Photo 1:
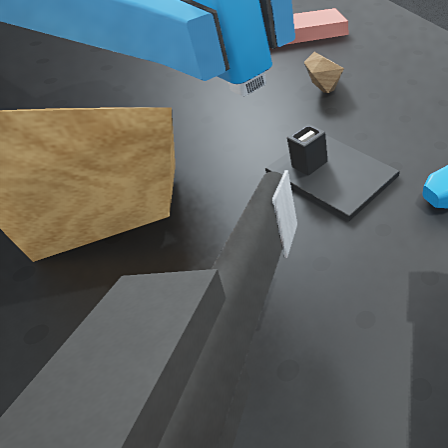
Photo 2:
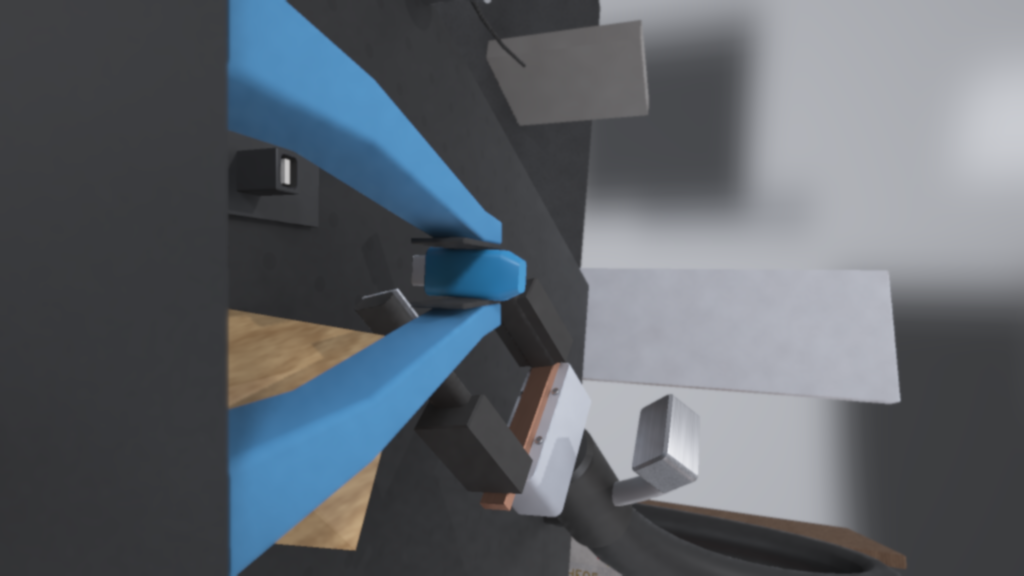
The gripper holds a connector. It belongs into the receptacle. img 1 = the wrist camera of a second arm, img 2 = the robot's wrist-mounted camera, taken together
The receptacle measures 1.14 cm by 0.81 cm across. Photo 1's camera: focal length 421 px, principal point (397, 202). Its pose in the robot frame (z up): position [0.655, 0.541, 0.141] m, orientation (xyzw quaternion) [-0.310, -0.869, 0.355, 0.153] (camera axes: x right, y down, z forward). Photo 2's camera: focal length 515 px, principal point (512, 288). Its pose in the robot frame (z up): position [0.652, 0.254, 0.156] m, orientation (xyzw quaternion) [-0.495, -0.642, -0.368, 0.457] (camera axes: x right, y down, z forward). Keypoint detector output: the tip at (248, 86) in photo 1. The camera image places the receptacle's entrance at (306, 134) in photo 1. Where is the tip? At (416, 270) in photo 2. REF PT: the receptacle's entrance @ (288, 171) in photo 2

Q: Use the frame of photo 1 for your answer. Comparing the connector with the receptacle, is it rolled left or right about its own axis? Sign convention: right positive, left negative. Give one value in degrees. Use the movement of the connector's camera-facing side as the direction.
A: 1
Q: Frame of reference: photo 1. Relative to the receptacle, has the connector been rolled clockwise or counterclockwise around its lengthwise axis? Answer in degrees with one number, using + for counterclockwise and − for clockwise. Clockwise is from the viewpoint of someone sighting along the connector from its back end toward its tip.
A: 1
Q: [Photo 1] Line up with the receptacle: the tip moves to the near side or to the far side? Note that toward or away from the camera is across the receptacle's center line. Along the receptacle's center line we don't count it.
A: far side
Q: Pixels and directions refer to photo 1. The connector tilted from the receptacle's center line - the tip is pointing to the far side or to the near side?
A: far side
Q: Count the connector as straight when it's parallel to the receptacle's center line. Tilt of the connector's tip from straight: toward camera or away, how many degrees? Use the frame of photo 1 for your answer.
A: Away, 2°
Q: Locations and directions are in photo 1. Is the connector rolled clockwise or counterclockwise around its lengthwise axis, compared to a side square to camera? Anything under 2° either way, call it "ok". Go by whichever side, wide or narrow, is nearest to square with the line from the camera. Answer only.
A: counterclockwise
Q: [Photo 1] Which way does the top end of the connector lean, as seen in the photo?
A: Left
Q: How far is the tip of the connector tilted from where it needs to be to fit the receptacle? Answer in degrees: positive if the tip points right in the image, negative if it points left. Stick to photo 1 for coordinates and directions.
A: +2°
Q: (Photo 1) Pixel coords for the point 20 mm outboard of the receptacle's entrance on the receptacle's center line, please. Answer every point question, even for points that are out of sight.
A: (301, 96)
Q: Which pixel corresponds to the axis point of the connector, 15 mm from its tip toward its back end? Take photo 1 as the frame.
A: (237, 44)
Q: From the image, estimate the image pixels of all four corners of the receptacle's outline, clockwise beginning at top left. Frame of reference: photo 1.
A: (291, 136), (308, 125), (320, 131), (304, 143)
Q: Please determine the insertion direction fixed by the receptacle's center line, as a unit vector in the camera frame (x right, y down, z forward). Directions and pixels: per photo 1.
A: [-0.04, 0.71, 0.70]
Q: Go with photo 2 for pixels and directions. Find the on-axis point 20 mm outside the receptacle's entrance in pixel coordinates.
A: (335, 168)
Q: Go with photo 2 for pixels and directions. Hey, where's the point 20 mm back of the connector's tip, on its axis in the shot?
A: (468, 273)
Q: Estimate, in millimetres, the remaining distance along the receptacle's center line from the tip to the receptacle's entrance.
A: 45 mm
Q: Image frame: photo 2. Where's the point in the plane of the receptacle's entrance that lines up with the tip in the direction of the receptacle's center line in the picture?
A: (313, 269)
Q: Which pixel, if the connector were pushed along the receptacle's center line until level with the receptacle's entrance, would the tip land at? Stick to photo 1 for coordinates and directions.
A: (270, 184)
